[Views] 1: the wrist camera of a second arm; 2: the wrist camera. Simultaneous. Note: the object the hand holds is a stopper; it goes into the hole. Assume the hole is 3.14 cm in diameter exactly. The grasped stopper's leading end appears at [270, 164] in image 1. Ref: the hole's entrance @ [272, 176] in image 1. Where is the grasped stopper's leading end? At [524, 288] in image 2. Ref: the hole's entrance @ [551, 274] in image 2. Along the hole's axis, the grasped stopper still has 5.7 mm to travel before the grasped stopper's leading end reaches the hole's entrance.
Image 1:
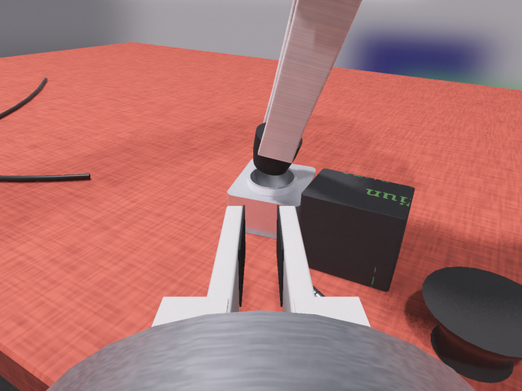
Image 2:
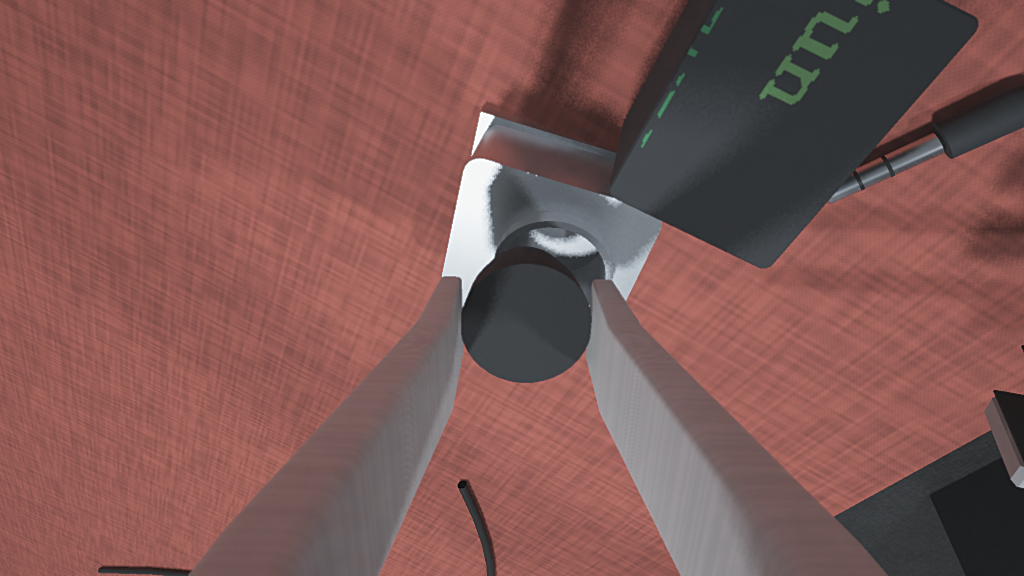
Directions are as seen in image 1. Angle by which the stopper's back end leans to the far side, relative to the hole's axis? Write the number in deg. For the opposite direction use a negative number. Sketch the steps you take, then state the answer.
If it were straight, the stopper would be seen about 62° from end-on
It's seen about 54° from end-on
Its back end leans 62 - 54 = 8° to the near side, so its leading end points to the far side
=> -8

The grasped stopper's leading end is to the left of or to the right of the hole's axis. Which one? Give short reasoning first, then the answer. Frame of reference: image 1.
Leading end at [270, 164], hole at [272, 176]
Gap along the axis ≈ 5.7 mm
Pushed straight in, it lands at [270, 170]
Its miss has a component of 1.9 px left
Scale that way ≈ 1.39 px/mm
Offset = 1.9 / 1.39 = 1.4 mm
=> Left

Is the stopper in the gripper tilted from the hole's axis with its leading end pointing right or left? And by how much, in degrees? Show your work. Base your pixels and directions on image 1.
Leading end at [270, 164]
10 mm back along its center line: [273, 153]
If it were straight, that would be at [270, 151]
The difference has a component of 3.3 px right
At about 1.42 px/mm, that's 3.3 / 1.42 = 2.3 mm
Its back end leans asin(2.3 / 10) = 13° that way, so its leading end points left
=> Left, 13 deg

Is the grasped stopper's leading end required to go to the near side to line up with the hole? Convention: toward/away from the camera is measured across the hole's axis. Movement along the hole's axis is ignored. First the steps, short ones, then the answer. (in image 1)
Image 1: leading end at [270, 164], hole at [272, 176]
Image 2: leading end at [524, 288], hole at [551, 274]
Let g be the gap along the axis, d the offset away from image 1's camera, and s the offset to the right in image 1
s ≈ -1.4 mm
In image 1 it looks 8.6 mm out along the axis: 0.87 g + 0.5 d = 8.6
In image 2 it looks -7.2 mm across the axis (right is positive): -0.99 d - 0.13 s = -7.2
Solving: g = 5.6 mm, d = 7.5 mm
=> Yes

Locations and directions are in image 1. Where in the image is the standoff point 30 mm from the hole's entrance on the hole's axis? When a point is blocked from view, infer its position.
[272, 137]

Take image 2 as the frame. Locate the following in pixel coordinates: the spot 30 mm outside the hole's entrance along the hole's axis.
[541, 341]

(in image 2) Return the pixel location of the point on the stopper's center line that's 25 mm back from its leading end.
[526, 326]

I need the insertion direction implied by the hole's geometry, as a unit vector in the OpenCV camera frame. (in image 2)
[0.15, -0.58, 0.80]

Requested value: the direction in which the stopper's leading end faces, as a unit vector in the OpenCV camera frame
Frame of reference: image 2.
[0.01, -0.38, 0.93]

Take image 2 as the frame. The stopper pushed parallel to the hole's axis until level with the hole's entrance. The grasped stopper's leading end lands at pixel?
[527, 277]

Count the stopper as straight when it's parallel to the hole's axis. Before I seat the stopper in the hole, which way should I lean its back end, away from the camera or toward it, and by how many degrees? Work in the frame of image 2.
Away from the camera, by 15 degrees.
